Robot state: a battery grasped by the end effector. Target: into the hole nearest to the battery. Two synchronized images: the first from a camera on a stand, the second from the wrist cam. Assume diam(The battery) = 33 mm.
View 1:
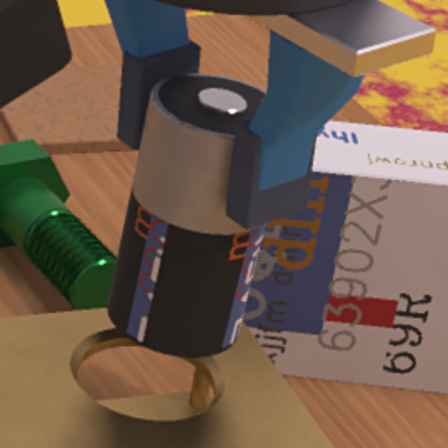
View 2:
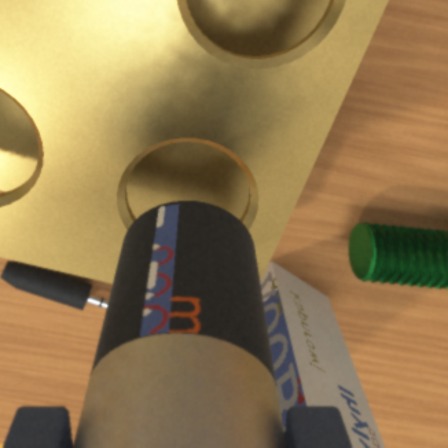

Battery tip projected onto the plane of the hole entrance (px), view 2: [189, 220]
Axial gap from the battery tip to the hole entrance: 13.9 mm
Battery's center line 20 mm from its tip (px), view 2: [185, 322]
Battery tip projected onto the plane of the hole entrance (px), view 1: [164, 364]
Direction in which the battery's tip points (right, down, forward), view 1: [-0.11, 0.89, 0.44]
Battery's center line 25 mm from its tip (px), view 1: [191, 234]

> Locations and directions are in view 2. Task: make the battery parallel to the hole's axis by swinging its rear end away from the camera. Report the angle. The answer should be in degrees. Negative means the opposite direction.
-3

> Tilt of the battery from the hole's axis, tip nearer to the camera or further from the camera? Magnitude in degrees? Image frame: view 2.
3 degrees nearer
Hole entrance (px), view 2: [187, 202]
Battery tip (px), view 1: [172, 319]
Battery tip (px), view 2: [188, 254]
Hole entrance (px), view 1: [147, 371]
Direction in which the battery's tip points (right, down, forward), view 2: [0.04, -0.42, 0.90]

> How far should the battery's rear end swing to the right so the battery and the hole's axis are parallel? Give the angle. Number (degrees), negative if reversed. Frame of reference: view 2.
1
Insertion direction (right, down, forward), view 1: [-0.05, 0.89, 0.46]

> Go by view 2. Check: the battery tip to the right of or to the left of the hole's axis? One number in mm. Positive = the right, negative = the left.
0.5

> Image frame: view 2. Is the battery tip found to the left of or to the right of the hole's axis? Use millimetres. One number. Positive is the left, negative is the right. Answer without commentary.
-0.5

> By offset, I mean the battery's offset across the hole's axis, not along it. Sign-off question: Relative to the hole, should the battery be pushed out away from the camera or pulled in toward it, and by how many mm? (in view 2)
In toward the camera, 6.0 mm

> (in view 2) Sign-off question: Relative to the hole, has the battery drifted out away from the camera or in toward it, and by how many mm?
Out away from the camera, 6.0 mm
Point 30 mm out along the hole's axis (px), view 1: [162, 272]
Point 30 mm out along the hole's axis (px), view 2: [185, 282]
